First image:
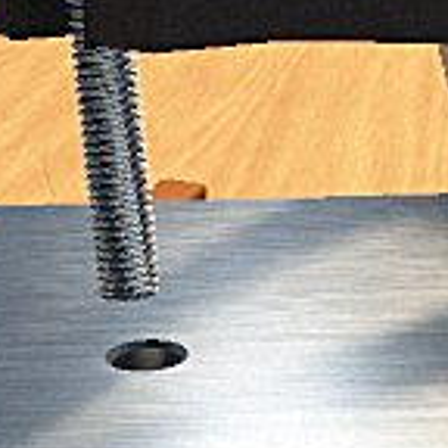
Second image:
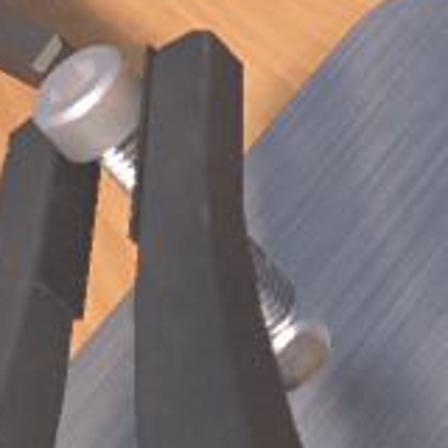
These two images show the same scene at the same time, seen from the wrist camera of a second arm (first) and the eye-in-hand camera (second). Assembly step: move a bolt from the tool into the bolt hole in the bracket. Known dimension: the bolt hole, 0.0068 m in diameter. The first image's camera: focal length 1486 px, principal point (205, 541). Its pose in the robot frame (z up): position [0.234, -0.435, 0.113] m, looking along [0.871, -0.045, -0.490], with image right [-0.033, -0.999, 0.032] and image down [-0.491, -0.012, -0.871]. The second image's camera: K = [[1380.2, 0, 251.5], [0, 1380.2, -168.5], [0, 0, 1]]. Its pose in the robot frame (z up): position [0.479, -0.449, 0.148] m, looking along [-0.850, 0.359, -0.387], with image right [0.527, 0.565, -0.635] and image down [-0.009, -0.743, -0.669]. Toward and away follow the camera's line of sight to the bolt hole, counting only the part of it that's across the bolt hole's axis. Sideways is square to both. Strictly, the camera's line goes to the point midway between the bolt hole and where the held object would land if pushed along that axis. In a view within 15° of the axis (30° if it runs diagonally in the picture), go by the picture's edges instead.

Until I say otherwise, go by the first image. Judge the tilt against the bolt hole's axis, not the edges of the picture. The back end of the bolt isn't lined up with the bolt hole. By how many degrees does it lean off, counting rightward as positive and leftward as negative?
-2°
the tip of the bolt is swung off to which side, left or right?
right
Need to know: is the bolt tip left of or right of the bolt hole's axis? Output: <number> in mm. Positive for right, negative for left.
-1.2
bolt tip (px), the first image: (129, 292)
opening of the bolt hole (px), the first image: (146, 355)
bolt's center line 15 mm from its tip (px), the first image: (112, 130)
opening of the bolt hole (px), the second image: (295, 355)
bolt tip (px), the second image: (274, 311)
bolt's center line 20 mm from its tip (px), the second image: (155, 176)
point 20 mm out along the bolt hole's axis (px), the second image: (170, 229)
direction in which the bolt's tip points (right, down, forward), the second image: [0.54, 0.75, 0.39]
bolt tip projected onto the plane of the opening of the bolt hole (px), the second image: (310, 348)
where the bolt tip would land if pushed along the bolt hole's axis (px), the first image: (133, 351)
